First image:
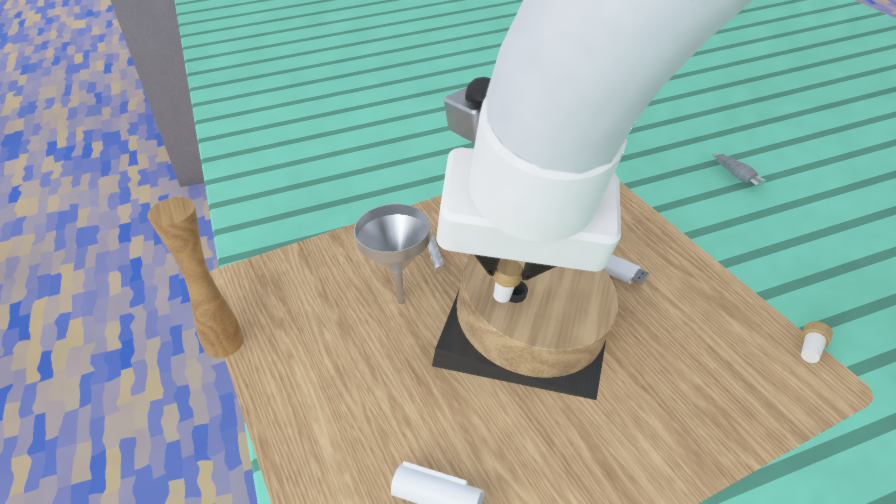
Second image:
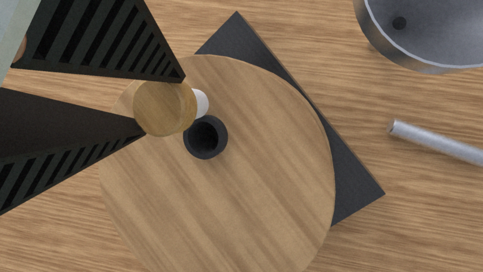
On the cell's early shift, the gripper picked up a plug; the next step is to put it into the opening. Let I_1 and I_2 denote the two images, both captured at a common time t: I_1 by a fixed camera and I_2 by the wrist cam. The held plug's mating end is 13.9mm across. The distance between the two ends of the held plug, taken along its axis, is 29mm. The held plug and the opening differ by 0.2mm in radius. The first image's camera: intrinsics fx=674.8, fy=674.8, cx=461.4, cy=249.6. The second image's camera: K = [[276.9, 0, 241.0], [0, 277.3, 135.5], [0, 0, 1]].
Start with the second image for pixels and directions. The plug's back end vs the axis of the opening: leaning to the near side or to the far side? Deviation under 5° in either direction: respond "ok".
ok
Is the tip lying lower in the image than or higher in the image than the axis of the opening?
Higher
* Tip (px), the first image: (501, 296)
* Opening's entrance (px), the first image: (515, 287)
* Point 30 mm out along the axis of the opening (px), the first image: (524, 258)
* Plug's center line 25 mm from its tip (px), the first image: (508, 271)
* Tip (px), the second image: (195, 103)
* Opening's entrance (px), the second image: (202, 138)
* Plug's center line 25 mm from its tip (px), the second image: (163, 106)
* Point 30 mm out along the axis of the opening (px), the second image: (164, 153)
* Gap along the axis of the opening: 0.9 mm
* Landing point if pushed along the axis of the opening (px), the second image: (196, 103)
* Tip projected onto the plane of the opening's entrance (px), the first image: (501, 297)
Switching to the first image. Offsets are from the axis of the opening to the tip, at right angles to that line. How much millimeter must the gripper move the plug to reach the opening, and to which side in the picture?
7.5 mm to the right
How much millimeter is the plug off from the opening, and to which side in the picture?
7.5 mm to the left
